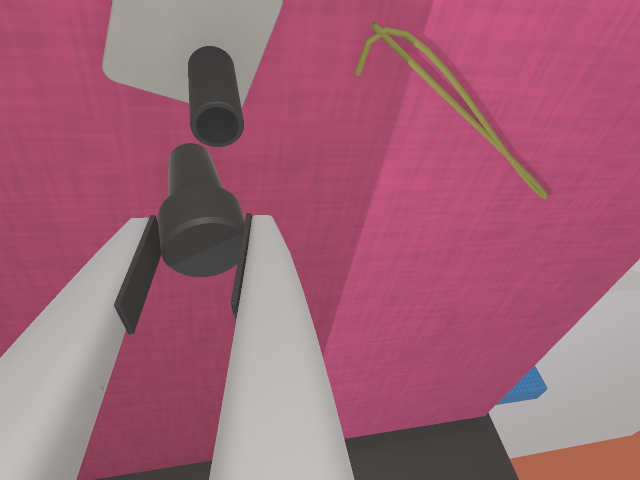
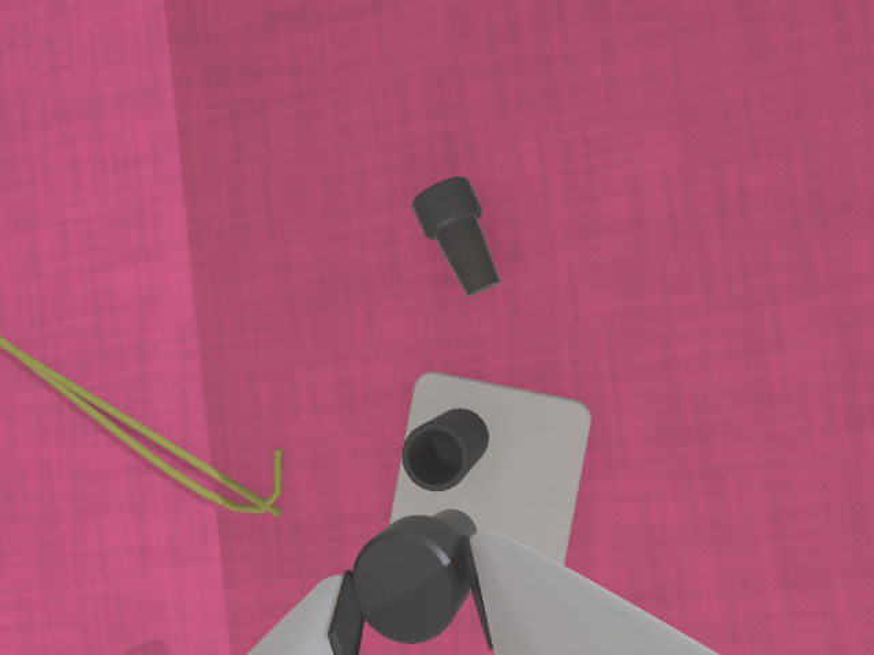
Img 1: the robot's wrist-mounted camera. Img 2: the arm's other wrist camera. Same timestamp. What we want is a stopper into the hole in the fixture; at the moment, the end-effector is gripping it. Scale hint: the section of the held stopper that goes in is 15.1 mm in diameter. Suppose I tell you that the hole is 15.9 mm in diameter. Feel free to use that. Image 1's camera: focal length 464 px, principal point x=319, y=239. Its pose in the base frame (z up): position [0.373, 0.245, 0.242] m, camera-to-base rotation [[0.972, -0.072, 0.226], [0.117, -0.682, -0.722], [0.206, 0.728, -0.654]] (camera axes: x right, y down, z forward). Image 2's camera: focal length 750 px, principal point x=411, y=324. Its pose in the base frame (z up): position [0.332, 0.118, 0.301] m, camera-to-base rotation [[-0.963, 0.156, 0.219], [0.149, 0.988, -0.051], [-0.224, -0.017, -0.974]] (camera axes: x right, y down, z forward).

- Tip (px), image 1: x=190, y=160
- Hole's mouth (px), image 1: x=217, y=125
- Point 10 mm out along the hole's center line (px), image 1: x=219, y=141
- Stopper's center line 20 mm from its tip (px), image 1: x=198, y=205
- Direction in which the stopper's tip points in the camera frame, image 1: [-0.29, -0.71, 0.64]
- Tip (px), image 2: x=452, y=534
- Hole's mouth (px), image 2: x=435, y=457
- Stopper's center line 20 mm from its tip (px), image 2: x=428, y=561
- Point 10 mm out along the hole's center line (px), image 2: x=428, y=462
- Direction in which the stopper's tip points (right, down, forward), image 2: [0.31, -0.01, 0.95]
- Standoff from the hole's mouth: 37.5 mm
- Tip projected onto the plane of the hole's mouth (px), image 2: x=475, y=500
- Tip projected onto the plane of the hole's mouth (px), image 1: x=187, y=93
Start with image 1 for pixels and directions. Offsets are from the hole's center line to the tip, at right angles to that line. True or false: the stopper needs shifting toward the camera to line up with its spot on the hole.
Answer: False
